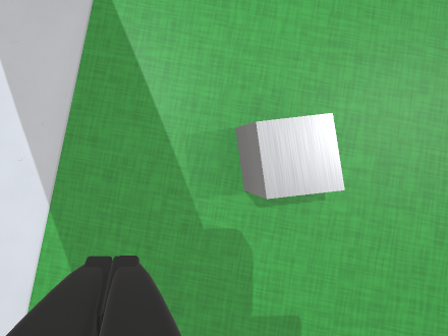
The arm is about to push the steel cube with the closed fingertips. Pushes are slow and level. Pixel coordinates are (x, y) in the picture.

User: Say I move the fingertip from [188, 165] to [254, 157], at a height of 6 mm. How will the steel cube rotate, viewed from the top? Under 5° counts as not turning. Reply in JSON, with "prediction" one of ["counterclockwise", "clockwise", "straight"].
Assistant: {"prediction": "straight"}

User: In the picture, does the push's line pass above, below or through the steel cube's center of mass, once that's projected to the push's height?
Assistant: Through it
